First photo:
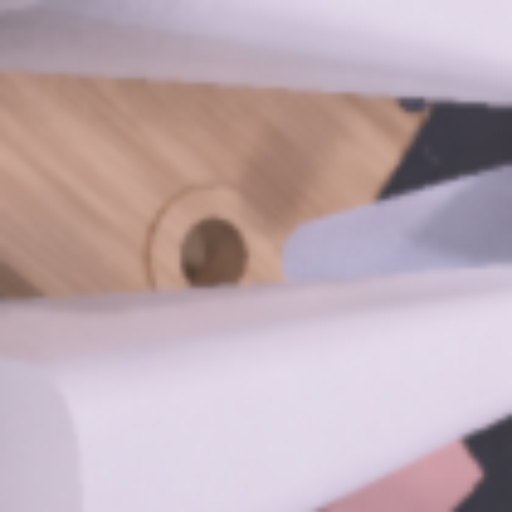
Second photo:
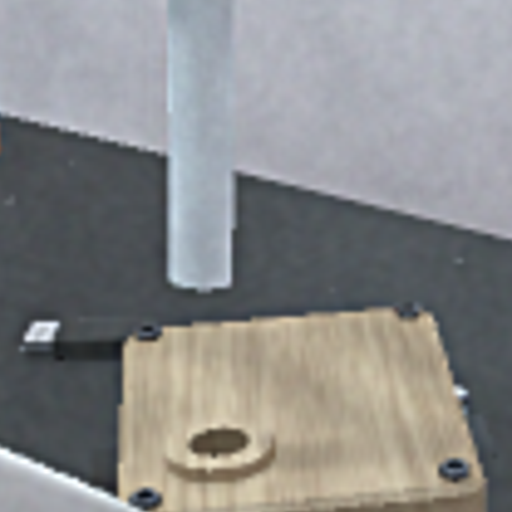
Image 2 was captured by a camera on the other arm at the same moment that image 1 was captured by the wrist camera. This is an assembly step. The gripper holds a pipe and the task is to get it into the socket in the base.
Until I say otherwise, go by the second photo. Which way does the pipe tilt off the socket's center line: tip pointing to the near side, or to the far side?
Near side
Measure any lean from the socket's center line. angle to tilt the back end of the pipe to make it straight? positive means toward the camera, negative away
+5°
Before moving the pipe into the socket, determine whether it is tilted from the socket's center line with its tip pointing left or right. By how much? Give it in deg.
Left, 7 deg
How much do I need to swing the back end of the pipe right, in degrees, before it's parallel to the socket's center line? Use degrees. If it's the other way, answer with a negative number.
-7
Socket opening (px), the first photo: (213, 256)
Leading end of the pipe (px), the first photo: (317, 262)
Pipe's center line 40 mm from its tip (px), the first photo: (479, 223)
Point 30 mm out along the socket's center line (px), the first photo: (303, 265)
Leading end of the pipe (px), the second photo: (201, 279)
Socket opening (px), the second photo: (219, 442)
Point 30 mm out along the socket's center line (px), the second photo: (200, 297)
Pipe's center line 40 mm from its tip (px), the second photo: (200, 50)
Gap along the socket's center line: 33 mm
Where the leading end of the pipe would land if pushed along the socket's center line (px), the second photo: (222, 441)
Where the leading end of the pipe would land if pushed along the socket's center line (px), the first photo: (216, 253)
